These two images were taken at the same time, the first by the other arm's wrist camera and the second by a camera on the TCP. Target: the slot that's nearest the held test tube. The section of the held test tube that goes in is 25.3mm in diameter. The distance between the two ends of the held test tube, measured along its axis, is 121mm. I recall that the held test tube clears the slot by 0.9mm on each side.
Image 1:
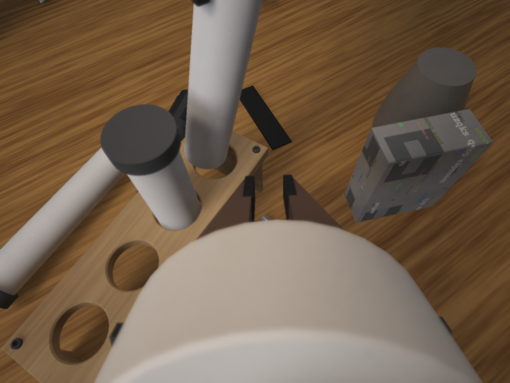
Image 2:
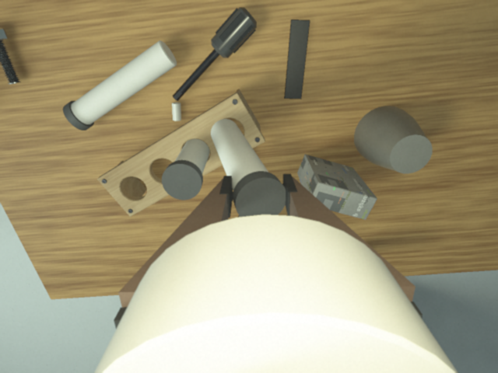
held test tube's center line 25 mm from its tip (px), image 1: (209, 124)
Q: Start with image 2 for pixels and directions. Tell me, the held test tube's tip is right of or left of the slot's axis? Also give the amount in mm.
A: 4.7 mm left
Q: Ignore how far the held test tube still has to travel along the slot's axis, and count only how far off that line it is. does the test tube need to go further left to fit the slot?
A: no
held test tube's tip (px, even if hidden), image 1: (205, 153)
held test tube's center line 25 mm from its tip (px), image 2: (229, 142)
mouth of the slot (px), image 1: (215, 159)
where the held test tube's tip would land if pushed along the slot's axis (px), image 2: (225, 130)
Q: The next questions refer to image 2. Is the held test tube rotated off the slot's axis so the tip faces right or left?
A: left
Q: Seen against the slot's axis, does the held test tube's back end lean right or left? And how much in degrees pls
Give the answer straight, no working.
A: 14° right
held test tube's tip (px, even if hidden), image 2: (224, 132)
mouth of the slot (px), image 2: (229, 132)
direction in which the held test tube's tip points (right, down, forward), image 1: [-0.21, 0.53, 0.82]
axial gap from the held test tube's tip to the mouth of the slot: 6.7 mm
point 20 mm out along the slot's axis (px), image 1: (210, 139)
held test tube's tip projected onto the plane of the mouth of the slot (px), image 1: (207, 159)
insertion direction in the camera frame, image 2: [0.01, -0.44, 0.90]
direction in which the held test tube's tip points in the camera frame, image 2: [-0.23, -0.48, 0.85]
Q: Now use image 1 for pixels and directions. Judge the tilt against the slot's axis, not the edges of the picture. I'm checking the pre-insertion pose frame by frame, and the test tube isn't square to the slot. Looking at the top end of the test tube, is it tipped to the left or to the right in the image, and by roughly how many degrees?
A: To the right, about 14°
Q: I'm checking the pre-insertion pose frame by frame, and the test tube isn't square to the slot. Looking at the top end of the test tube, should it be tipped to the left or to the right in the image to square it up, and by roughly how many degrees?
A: To the left, about 14°
